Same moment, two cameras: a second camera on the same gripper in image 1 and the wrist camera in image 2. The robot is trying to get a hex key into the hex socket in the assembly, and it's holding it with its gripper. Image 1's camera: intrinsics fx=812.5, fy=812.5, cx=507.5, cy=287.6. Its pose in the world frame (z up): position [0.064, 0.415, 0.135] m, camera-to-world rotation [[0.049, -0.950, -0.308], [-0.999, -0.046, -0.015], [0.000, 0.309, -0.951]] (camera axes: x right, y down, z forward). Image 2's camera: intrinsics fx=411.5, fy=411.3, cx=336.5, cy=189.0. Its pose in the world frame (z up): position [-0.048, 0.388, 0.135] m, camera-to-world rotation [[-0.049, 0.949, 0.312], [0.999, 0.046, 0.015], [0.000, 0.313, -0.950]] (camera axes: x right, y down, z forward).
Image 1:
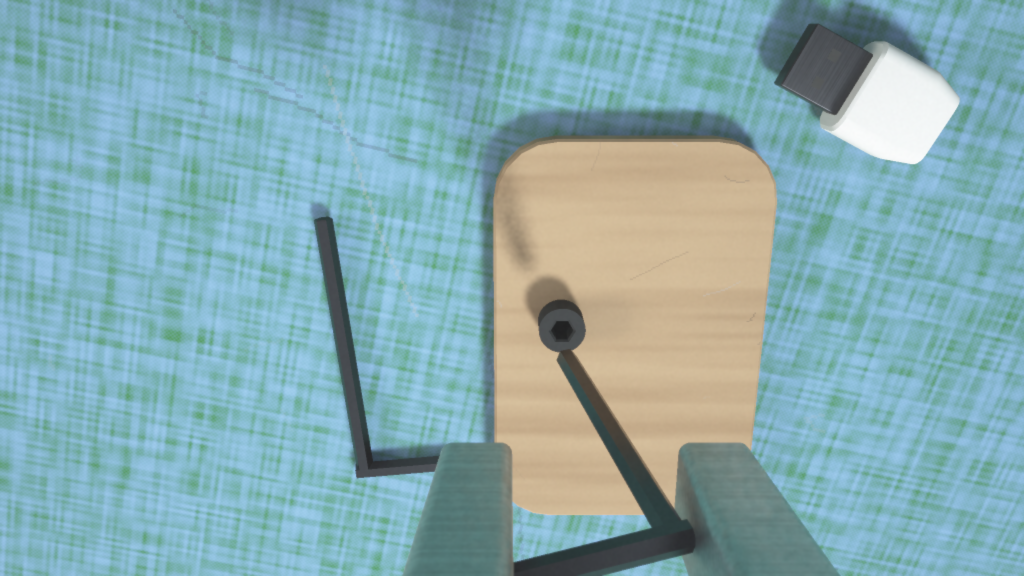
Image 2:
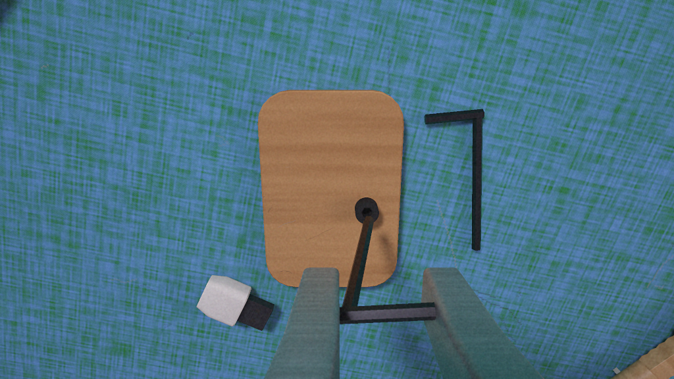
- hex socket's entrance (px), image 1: (562, 330)
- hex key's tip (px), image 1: (566, 357)
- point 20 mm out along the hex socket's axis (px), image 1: (569, 373)
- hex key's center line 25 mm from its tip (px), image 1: (603, 419)
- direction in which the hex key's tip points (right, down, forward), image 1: [-0.16, -0.30, 0.94]
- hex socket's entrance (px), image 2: (367, 213)
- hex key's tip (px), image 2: (368, 220)
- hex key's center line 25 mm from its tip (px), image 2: (361, 252)
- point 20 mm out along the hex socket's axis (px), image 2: (371, 235)
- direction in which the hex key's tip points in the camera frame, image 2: [0.16, -0.32, 0.93]
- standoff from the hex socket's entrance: 9.9 mm
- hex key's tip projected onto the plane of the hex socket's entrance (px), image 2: (367, 210)
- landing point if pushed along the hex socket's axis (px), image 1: (562, 337)
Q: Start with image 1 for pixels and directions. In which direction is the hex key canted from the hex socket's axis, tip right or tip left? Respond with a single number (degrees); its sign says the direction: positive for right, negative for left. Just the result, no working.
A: -9
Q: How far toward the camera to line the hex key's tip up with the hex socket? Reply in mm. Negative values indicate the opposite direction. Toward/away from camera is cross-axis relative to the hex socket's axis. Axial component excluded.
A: 1.3
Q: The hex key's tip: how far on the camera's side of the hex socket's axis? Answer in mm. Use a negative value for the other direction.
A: -1.3
